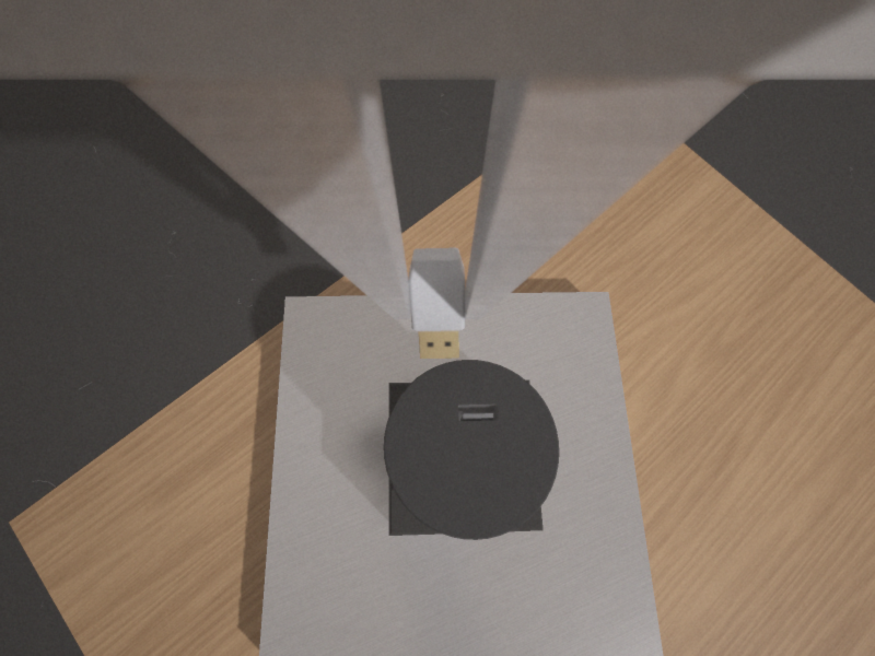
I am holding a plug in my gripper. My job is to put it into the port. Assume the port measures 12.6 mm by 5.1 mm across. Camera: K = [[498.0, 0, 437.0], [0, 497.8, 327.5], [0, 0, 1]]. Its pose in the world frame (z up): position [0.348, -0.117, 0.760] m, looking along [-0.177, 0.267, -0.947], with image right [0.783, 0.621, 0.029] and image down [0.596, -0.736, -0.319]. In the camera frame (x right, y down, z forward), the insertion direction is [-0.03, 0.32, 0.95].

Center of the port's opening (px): [478, 412]
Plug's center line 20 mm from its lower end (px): [437, 300]
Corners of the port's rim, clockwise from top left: [458, 405], [497, 404], [498, 420], [458, 421]
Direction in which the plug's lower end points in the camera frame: [0.03, 0.81, 0.59]
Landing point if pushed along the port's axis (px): [438, 361]
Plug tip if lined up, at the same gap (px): [481, 408]
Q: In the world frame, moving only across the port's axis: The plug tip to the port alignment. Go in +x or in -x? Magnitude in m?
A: 0.0201 m +x
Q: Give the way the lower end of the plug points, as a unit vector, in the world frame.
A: [0.40, -0.42, -0.81]
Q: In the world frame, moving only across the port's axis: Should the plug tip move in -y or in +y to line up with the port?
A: -y
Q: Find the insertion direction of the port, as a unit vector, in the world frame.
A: [0.00, 0.00, -1.00]
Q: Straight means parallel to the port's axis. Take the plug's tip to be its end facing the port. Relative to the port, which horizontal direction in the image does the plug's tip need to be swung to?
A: Left
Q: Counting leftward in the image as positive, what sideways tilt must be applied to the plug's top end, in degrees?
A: -3°
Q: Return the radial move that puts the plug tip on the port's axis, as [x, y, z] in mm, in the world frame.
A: [20.1, -5.2, 0.0]
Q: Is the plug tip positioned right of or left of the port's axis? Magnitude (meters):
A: 0.0125 m left
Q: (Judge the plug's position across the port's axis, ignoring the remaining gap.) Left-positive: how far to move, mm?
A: -12.5 mm
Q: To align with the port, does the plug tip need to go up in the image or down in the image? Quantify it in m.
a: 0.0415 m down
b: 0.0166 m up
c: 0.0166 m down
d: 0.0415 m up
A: c
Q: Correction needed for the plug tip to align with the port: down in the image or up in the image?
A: Down
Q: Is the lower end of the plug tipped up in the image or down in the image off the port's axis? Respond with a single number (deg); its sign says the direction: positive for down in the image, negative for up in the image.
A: 35
